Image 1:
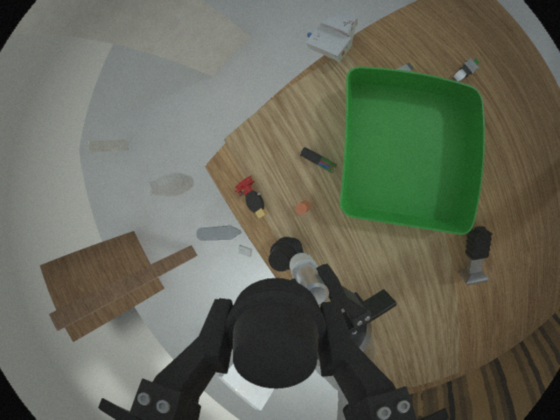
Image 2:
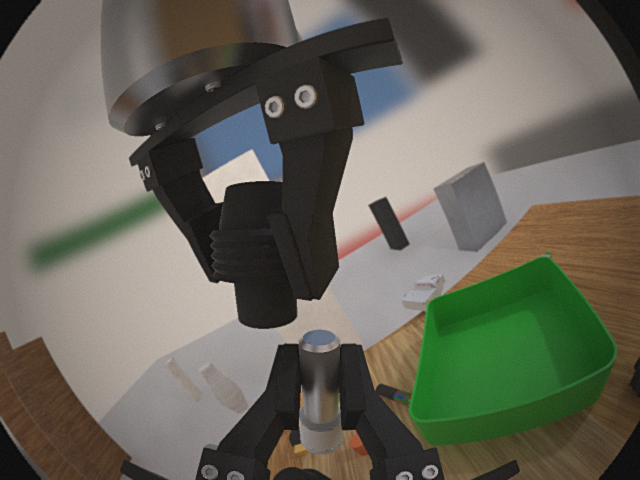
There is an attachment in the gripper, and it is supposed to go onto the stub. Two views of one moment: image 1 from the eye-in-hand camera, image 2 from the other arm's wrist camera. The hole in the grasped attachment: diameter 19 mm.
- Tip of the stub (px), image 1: (316, 296)
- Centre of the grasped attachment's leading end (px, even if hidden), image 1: (276, 300)
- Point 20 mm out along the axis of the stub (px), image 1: (323, 310)
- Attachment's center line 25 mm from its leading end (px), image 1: (276, 321)
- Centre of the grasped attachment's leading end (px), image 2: (267, 316)
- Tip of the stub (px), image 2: (319, 337)
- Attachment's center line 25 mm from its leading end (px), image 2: (263, 263)
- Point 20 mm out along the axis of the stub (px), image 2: (318, 292)
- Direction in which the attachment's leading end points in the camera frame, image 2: [0.03, 1.00, 0.07]
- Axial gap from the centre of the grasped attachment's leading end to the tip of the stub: 5 mm
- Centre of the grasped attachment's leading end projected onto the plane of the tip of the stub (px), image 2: (268, 324)
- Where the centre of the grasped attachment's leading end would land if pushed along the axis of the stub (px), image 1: (276, 297)

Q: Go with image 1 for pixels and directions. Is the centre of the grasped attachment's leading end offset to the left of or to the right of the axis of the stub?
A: Left

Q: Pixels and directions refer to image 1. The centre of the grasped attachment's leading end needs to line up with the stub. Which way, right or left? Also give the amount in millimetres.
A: 25 mm right

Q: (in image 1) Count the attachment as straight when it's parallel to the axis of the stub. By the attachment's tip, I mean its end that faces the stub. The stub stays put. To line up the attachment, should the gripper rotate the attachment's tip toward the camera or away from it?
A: Rotate the tip 2° toward the camera.

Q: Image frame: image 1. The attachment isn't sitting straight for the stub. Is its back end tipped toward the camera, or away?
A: Toward
